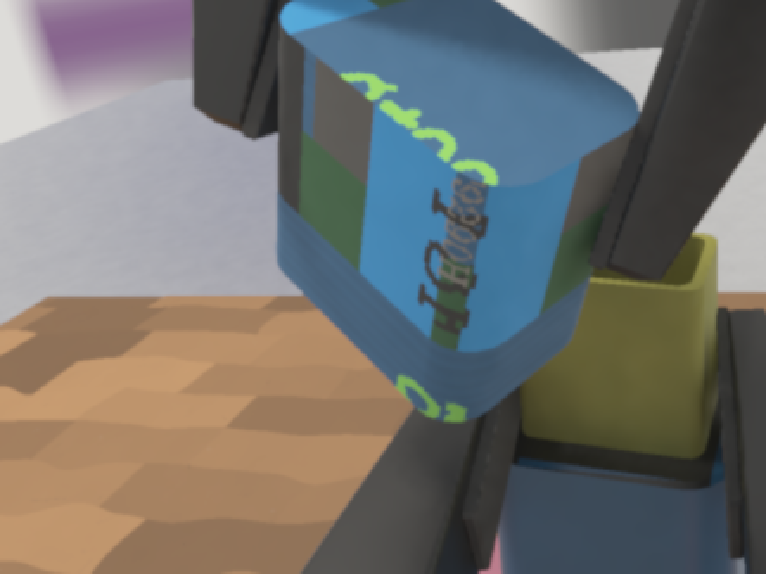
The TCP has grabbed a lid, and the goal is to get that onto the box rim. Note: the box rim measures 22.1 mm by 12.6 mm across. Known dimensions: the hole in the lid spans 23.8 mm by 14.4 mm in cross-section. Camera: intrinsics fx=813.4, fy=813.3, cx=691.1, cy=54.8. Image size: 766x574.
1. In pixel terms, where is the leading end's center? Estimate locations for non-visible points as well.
(428, 288)

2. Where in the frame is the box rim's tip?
(616, 253)

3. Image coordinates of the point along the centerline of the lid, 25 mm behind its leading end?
(461, 74)

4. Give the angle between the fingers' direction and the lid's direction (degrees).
24 degrees

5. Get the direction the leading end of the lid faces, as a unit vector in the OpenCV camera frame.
[-0.27, 0.82, 0.50]

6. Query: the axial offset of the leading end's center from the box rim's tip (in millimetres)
5 mm

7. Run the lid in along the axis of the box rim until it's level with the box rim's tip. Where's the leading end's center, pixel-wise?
(433, 336)

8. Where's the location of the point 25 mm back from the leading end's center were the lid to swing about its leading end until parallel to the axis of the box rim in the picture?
(400, 32)

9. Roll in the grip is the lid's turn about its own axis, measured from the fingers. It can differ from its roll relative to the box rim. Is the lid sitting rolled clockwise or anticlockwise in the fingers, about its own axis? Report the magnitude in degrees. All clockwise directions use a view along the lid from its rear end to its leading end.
Clockwise, 23 degrees

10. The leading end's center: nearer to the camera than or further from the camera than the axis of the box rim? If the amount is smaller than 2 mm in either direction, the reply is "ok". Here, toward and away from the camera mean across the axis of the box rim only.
Nearer

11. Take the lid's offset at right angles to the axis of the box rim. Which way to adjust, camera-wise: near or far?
Far.

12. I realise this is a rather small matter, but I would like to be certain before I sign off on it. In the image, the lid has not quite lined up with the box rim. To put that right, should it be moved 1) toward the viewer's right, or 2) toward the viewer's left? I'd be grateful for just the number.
1

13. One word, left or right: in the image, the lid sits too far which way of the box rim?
left

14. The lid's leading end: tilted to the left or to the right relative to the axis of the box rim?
Left

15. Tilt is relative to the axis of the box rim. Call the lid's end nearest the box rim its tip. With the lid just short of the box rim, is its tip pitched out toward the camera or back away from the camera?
Back away from the camera

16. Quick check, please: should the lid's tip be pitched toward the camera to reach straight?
Yes

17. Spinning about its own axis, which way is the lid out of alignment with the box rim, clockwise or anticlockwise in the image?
It's out clockwise.

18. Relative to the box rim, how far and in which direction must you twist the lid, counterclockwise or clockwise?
Twist it 23° counterclockwise.
